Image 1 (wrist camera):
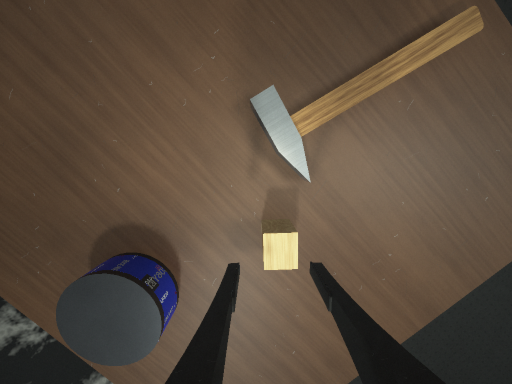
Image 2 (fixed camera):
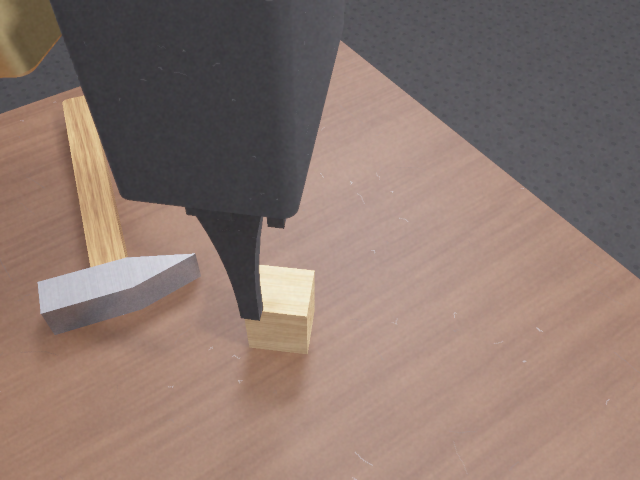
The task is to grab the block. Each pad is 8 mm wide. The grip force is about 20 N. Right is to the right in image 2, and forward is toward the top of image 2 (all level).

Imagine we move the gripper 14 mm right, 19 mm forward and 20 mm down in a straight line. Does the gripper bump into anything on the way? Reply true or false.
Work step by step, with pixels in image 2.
Path of the gripper's tip: [265, 265] to [300, 258]
Height above the table: 62 mm to 42 mm
Nothing is in the way.
Answer: false
